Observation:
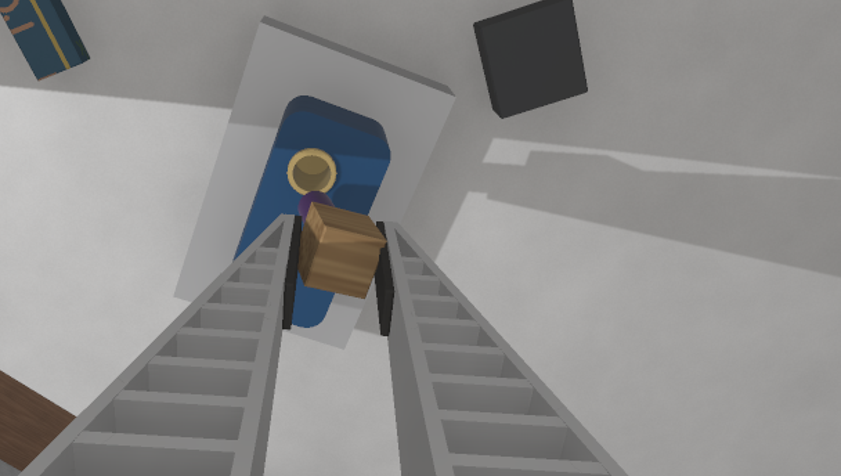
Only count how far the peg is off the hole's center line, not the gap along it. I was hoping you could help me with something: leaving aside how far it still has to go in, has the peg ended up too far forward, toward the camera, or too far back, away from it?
back
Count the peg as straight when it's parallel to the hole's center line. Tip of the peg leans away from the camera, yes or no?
Yes
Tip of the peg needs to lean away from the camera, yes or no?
No
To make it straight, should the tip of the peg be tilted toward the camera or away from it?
The tip should be tilted 2° toward the camera.
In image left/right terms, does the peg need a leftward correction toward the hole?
Yes
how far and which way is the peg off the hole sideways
1.2 mm right
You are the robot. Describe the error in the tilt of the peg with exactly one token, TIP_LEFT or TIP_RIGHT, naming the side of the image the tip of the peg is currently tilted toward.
TIP_LEFT
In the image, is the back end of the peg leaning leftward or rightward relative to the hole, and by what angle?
Rightward, 11°
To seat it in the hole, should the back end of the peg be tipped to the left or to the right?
left
